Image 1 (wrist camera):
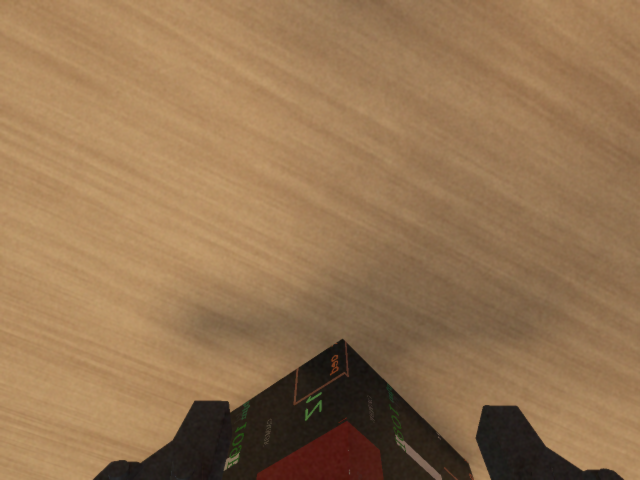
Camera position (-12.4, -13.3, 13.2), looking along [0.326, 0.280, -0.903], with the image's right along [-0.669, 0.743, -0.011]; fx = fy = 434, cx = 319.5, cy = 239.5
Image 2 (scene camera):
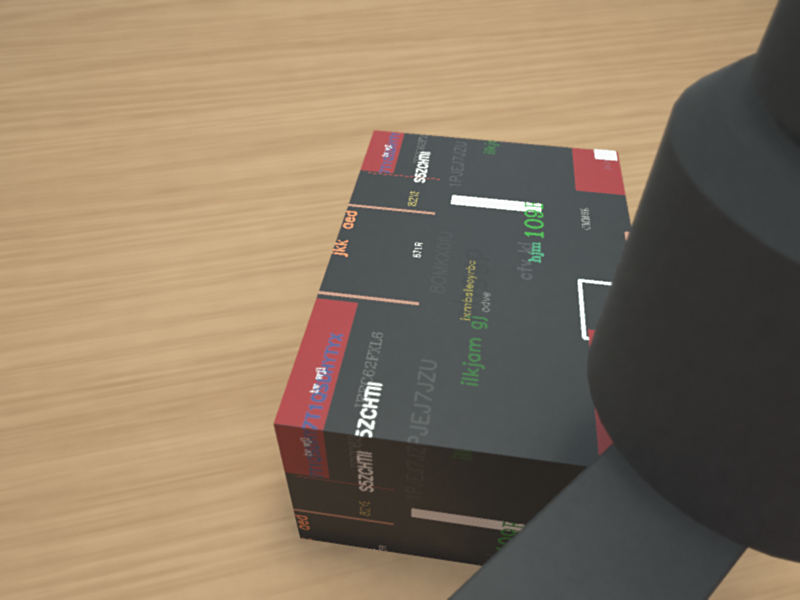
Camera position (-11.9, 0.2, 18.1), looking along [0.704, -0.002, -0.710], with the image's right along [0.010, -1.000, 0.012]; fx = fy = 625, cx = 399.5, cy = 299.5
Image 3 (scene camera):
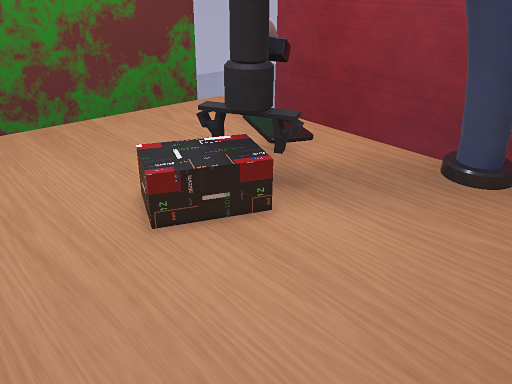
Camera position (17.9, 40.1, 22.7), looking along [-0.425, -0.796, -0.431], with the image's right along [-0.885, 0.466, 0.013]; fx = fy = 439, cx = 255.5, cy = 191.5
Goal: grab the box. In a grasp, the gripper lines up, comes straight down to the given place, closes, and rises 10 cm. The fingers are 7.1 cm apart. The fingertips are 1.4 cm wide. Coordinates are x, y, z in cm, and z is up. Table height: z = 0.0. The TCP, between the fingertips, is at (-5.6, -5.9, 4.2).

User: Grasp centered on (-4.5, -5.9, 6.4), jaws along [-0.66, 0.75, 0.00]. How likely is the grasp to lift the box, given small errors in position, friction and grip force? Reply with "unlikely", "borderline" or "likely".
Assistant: unlikely
